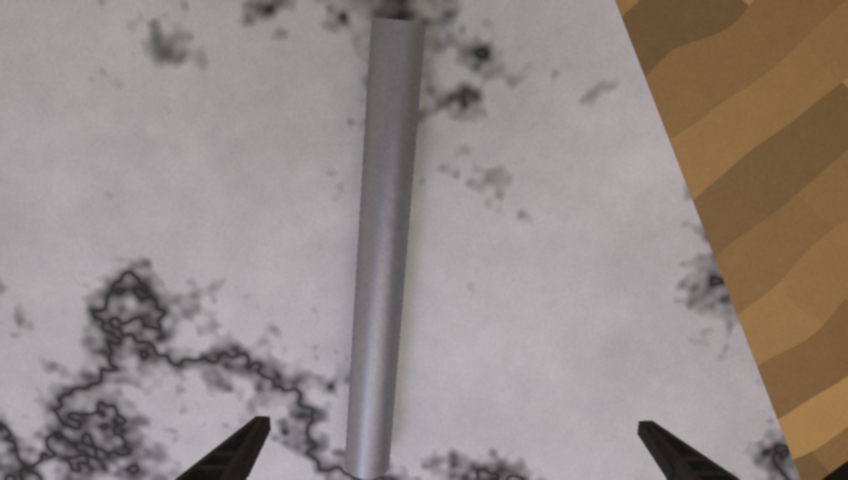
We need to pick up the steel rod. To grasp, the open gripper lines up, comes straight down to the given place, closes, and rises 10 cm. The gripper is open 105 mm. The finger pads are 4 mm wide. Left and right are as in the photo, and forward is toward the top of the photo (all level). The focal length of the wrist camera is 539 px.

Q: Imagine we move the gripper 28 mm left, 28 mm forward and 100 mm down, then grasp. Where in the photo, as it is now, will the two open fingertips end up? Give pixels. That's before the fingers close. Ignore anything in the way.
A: (265, 243) and (497, 246)

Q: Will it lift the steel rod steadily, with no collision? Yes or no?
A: Yes

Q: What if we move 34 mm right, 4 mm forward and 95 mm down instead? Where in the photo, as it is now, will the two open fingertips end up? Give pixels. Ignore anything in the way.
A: (402, 295) and (633, 298)

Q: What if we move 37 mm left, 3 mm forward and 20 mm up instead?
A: (99, 457) and (522, 461)
